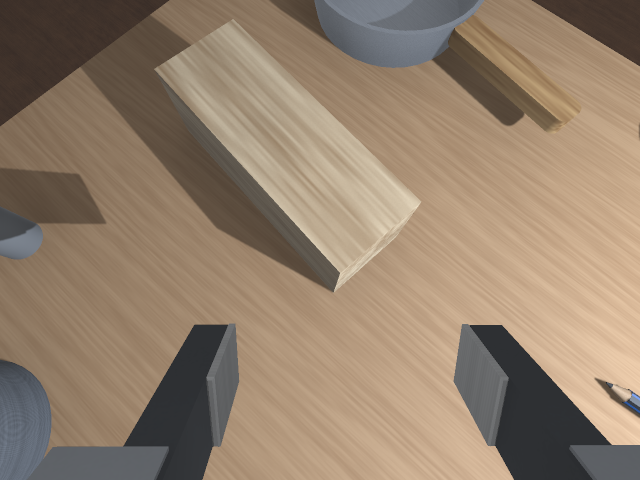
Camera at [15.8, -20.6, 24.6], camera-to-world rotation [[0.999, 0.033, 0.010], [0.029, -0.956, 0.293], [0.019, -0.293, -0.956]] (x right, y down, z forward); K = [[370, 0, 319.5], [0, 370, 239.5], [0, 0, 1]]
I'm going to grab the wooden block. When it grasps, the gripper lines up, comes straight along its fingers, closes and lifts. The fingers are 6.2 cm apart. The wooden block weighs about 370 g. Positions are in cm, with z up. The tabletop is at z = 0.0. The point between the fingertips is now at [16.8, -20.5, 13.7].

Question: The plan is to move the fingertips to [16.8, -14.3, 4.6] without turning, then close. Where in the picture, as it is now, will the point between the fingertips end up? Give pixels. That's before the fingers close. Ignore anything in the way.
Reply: [334, 238]

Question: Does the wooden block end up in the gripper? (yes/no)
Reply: no
